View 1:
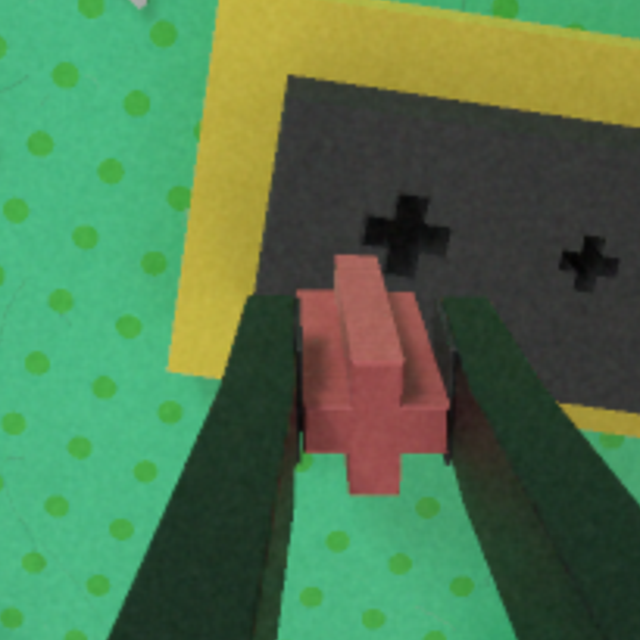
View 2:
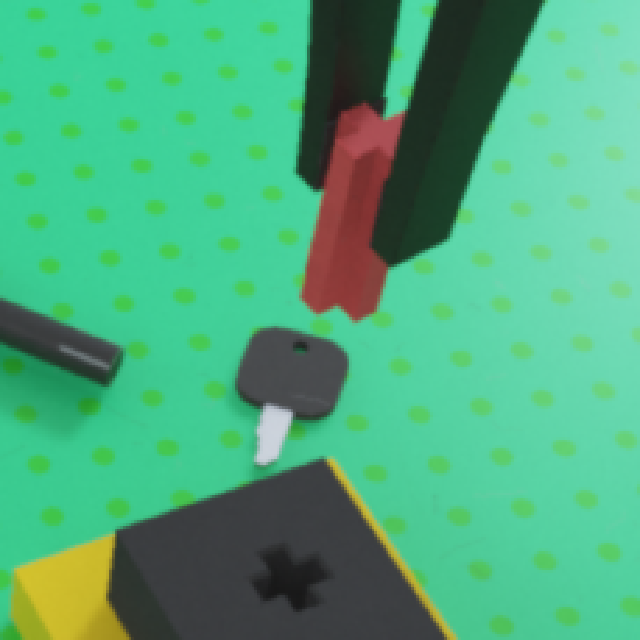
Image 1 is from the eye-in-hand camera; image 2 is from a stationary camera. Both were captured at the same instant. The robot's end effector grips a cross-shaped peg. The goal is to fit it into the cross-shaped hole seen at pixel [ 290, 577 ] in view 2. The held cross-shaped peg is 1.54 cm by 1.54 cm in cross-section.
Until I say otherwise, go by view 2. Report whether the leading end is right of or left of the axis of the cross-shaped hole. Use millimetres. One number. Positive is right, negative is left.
-3.2

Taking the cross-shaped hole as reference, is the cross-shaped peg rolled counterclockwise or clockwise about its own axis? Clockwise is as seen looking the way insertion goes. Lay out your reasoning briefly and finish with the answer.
Across its leading end, its midline runs from (315, 267) to (365, 319)
Matched to the cross-shaped hole, that would run from (320, 265) to (360, 321)
So it's rolled about 8° counterclockwise
Final answer: counterclockwise

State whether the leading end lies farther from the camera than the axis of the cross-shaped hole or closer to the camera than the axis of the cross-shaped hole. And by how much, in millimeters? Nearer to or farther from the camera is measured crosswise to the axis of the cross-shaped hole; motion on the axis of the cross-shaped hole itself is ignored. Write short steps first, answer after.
View 2: leading end at (340, 293), cross-shaped hole at (290, 577)
View 1: leading end at (354, 309), cross-shaped hole at (407, 237)
Let g be the gap along the axis, d the offset away from view 2's camera, and s the offset to the right in view 2
s ≈ -3.2 mm
In view 2 it looks 54.5 mm out along the axis: 0.59 g + 0.8 d = 54.5
In view 1 it looks 7.1 mm out along the axis: 0.29 g - 0.87 d - 0.39 s = 7.1
Solving: g = 69.9 mm, d = 16.6 mm
Final answer: farther, 16.6 mm
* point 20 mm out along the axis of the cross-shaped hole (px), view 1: (417, 270)
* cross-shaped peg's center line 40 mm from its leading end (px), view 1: (375, 427)
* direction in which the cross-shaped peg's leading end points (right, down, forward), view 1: [-0.01, -0.27, 0.96]
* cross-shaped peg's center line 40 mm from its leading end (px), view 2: (379, 137)
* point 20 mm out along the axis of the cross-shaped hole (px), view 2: (304, 520)
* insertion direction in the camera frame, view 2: [-0.02, 0.59, 0.80]
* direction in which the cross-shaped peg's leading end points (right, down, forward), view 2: [-0.04, 0.60, 0.80]
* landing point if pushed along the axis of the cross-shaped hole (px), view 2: (289, 513)
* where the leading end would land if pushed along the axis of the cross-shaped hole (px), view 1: (334, 184)

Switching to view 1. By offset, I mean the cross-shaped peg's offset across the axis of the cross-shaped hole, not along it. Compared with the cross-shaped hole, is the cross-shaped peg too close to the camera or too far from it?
Too close

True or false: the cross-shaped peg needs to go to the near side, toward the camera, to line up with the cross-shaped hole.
False

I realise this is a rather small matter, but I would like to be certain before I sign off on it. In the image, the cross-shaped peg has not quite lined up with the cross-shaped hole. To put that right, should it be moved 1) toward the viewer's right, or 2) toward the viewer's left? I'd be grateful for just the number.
1

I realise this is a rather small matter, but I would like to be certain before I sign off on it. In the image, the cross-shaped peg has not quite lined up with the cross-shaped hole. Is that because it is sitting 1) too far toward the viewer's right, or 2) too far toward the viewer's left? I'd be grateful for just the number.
2
